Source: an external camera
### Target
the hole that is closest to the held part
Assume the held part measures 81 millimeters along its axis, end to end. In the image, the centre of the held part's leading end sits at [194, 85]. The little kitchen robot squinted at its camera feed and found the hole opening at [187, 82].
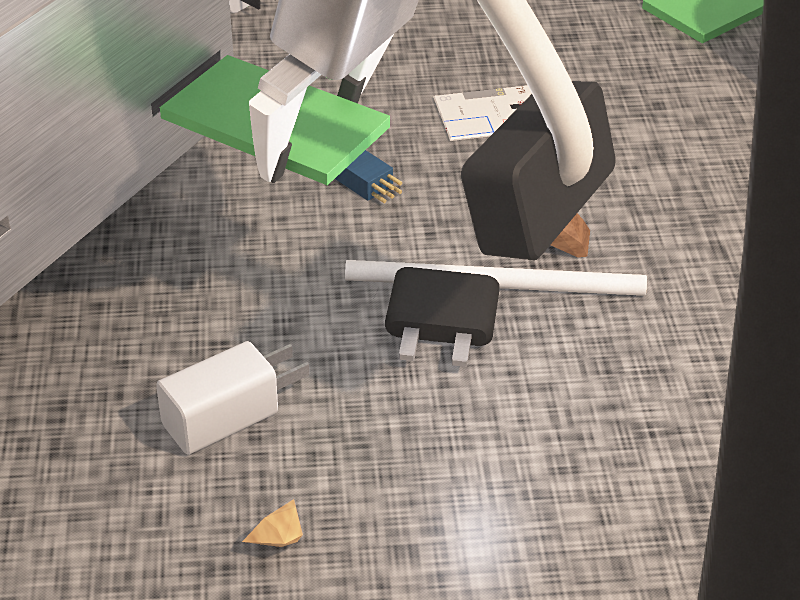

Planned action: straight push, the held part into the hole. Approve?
Yes. It's lined up and straight, so push it straight in.

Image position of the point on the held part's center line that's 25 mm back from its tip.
[243, 104]

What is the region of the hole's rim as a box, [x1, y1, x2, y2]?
[151, 50, 221, 116]

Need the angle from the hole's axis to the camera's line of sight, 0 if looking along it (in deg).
57°

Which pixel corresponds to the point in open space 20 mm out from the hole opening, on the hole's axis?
[226, 97]

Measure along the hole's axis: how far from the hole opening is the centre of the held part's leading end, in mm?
4 mm

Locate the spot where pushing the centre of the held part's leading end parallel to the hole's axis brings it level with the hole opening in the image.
[187, 83]
